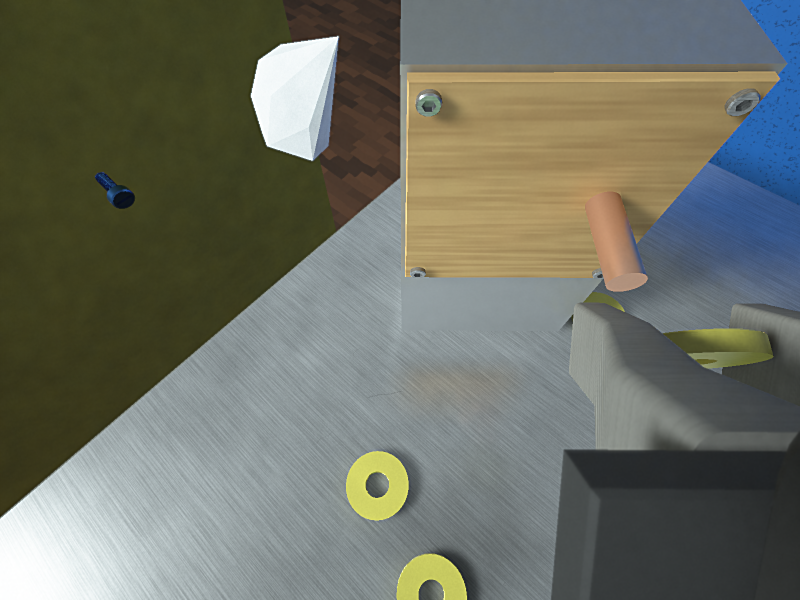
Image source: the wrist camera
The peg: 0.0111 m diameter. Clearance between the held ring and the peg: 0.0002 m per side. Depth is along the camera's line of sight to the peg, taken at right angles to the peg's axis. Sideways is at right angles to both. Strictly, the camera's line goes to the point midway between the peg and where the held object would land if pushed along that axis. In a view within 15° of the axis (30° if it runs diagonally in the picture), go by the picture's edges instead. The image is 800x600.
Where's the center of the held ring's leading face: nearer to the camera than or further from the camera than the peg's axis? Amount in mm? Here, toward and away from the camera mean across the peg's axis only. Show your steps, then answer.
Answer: Leading end at (681, 342), peg at (626, 282)
Gap along the axis ≈ 25.1 mm
Pushed straight on, it lands at (651, 253)
Its miss has a component of 21.8 px nearer to the camera
Scale that way ≈ 1.65 px/mm
Offset = 21.8 / 1.65 = 13.2 mm
Answer: 13.2 mm nearer
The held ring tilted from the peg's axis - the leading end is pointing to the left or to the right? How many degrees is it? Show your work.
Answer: Leading end at (681, 342)
10 mm back along its center line: (690, 386)
If it were straight, that would be at (696, 384)
The difference has a component of 5.5 px to the left
At about 5.32 px/mm, that's 5.5 / 5.32 = 1.0 mm
Its tail end leans asin(1.0 / 10) = 6° that way, so its leading end points to the right
Answer: 6° right
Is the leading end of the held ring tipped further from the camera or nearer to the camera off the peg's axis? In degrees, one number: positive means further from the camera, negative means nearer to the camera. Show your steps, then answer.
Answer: If it were straight, the held ring would be seen about 72° from end-on
It's seen about 81° from end-on
Its tail end leans 81 - 72 = 9° further from the camera, so its leading end points nearer to the camera
Answer: -9
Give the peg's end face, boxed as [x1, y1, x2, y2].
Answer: [606, 272, 647, 291]
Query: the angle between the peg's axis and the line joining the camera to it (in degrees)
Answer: 64
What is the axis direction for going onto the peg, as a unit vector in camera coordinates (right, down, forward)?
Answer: [0.01, -0.88, 0.48]
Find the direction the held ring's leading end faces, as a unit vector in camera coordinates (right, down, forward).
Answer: [0.01, -0.95, 0.31]
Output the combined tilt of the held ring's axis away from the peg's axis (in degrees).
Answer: 11
